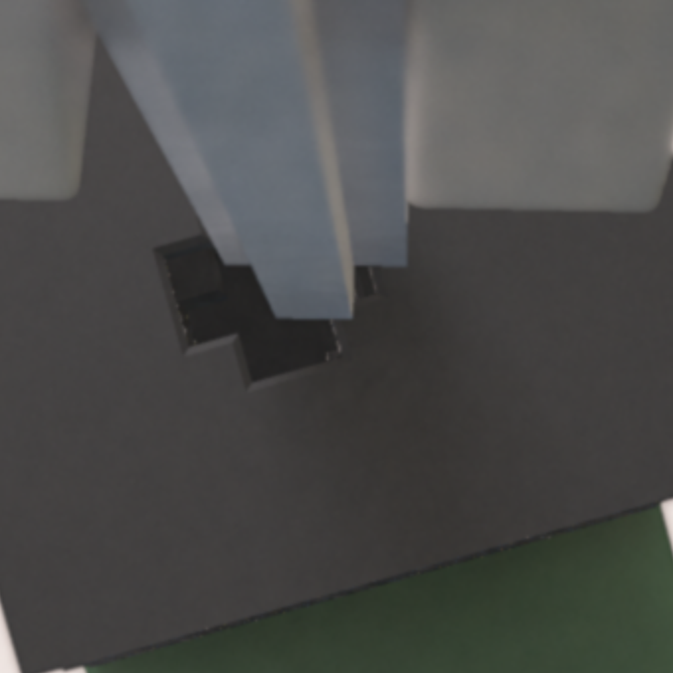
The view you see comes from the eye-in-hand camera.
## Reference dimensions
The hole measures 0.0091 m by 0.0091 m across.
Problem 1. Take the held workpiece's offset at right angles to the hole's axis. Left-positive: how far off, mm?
-2.1 mm
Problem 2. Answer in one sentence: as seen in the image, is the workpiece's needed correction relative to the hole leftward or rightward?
Its needed correction is leftward.
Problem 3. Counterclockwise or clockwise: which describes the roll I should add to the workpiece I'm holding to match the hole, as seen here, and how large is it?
Counterclockwise, 17°.
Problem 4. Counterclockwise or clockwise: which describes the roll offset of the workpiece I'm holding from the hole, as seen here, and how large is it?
Clockwise, 17°.
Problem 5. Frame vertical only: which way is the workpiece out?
Toward the top
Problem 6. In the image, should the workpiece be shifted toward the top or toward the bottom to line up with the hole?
Toward the bottom
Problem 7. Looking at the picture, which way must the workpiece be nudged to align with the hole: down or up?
Down
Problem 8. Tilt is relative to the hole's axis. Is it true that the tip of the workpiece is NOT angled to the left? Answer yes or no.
yes
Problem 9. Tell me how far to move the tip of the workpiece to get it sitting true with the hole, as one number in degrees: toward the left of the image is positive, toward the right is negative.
3°
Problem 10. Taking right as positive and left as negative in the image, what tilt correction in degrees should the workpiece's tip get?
-3°
